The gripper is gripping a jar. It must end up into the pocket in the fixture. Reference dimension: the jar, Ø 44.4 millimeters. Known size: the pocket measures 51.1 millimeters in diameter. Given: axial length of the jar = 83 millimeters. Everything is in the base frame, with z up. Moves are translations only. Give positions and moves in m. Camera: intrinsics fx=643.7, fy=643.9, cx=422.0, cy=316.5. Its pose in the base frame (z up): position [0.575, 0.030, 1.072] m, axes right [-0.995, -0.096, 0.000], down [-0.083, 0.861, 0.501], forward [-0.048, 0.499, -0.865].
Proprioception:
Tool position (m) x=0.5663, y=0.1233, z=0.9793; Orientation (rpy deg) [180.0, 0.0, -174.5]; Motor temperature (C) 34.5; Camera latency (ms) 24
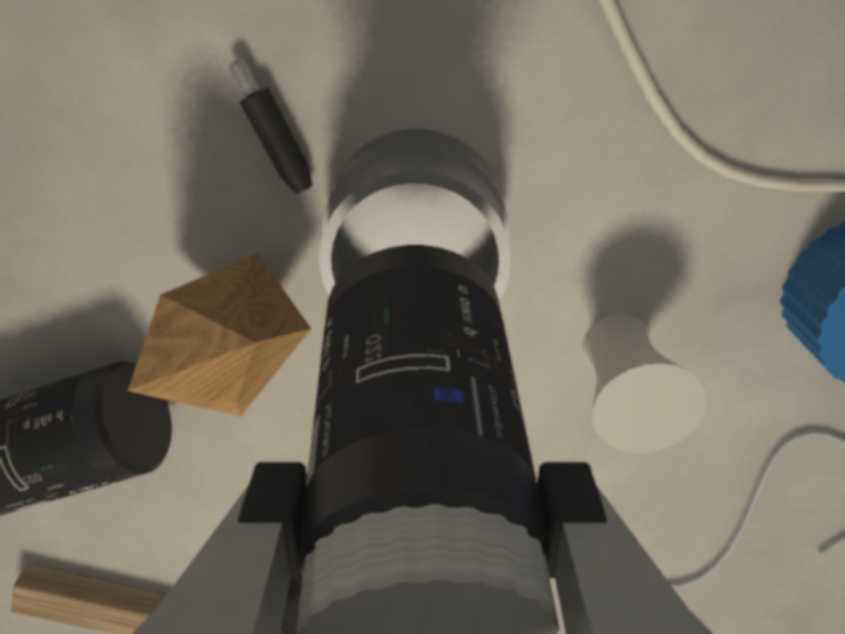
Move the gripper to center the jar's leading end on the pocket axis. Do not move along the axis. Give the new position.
x=0.5659, y=0.1253, z=0.9793

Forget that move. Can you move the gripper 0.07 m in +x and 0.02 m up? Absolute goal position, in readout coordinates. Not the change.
x=0.6363, y=0.1233, z=0.9993

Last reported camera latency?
24 ms
